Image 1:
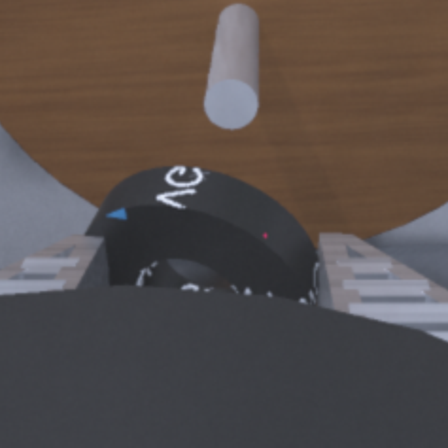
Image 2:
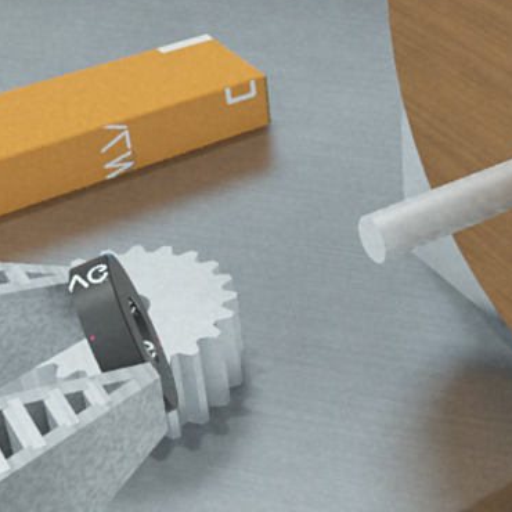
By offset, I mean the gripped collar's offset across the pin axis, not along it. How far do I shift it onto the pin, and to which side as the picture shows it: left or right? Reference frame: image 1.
1.2 mm to the right
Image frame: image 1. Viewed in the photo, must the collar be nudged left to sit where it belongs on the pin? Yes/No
No
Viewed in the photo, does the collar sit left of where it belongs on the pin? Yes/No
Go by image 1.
Yes
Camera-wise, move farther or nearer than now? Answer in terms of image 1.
Nearer
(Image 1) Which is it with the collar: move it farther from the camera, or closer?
Move it closer to the camera, 1.5 mm.
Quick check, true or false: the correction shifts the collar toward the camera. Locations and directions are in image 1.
True
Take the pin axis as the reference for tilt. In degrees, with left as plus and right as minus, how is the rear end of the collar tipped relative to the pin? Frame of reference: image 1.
+12.3°
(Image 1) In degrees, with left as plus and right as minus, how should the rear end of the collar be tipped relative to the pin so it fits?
-12.3°
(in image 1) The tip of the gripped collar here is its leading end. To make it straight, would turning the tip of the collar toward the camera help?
No
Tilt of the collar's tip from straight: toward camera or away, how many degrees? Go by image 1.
Toward, 17.3°
